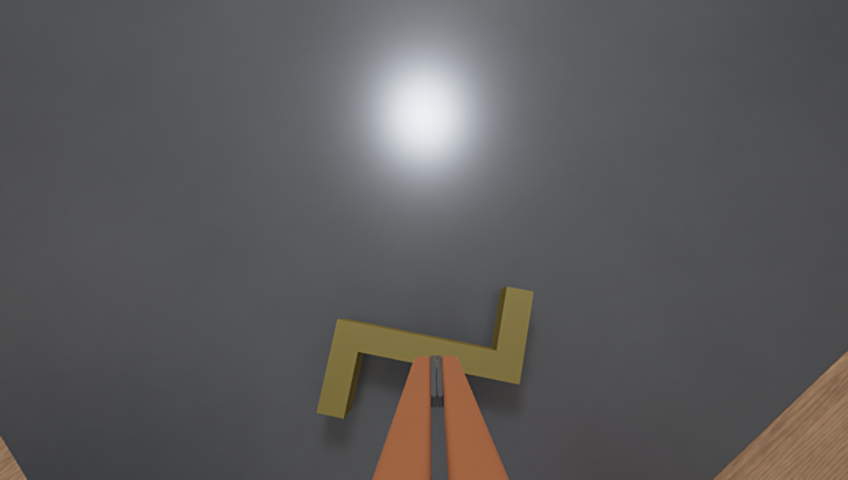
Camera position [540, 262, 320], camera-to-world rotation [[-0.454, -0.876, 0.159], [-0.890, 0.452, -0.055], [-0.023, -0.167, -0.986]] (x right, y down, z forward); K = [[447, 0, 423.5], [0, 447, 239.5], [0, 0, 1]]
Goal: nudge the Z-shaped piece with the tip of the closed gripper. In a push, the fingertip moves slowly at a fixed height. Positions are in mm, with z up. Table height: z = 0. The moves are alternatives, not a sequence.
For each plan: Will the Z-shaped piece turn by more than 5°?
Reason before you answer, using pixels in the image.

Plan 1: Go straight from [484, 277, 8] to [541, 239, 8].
Center of mass: [427, 349]
Path: [453, 403] to [464, 299]
Looking along the push, its line passes 21 mm right of the center of mass.
Pushing on the right turns it counterclockwise.
Answer: Yes.

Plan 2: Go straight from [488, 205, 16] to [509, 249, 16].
Center of mass: [427, 349]
Path: [548, 347] to [474, 348]
The line of the push goes through the center of mass.
That leaves almost no lever to turn it.
Answer: No.

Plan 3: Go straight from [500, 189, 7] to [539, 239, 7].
Center of mass: [427, 349]
Path: [556, 319] to [464, 301]
Looking along the push, its line passes 36 mm right of the center of mass.
Pushing on the right turns it counterclockwise.
Answer: Yes.

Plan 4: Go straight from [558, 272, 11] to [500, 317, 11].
Center of mass: [427, 349]
Path: [410, 298] to [388, 408]
Looking along the push, its line passes 18 mm right of the center of mass.
Pushing on the right turns it counterclockwise.
Answer: Yes.

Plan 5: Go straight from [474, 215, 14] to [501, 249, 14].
Center of mass: [427, 349]
Path: [544, 373] to [478, 359]
The line of the push goes through the center of mass.
That leaves almost no lever to turn it.
Answer: No.

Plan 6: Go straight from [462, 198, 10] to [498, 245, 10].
Center of mass: [427, 349]
Path: [574, 377] to [486, 360]
The line of the push goes through the center of mass.
That leaves almost no lever to turn it.
Answer: No.
